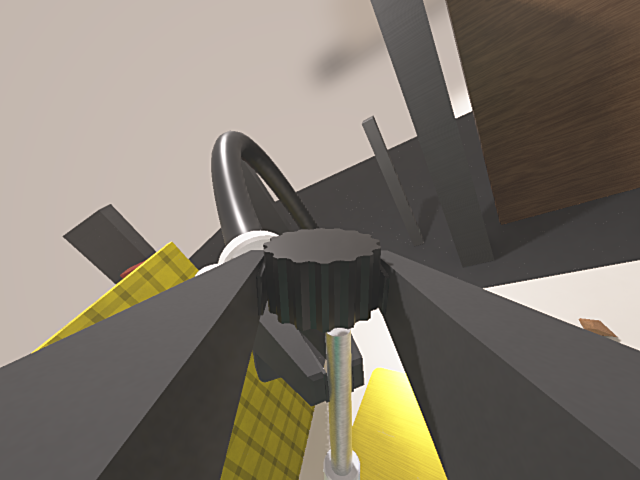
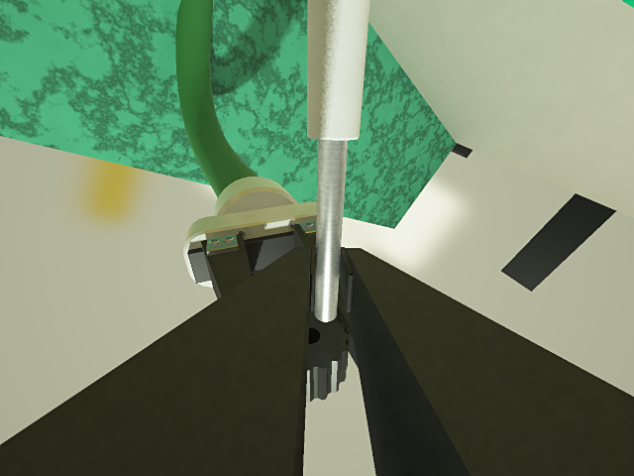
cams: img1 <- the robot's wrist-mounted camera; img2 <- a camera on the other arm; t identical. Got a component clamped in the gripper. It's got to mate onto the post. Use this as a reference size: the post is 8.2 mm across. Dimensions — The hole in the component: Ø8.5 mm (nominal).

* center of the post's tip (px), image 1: (337, 328)
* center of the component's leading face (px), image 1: (322, 298)
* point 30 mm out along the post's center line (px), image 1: (335, 237)
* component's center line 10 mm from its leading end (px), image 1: (322, 266)
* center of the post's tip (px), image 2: (325, 313)
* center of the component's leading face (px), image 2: (309, 335)
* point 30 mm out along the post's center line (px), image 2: (323, 370)
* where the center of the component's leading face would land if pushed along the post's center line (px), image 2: (310, 309)
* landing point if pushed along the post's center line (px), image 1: (324, 337)
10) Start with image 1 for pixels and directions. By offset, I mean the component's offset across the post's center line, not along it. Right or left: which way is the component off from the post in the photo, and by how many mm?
Left, 4 mm
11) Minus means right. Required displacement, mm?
-4 mm
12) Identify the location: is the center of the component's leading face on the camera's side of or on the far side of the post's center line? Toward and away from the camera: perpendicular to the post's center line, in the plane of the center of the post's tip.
camera's side
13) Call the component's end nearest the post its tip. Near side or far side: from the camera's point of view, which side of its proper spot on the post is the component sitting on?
Near side
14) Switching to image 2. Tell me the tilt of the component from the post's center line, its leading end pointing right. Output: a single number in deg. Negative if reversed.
-1
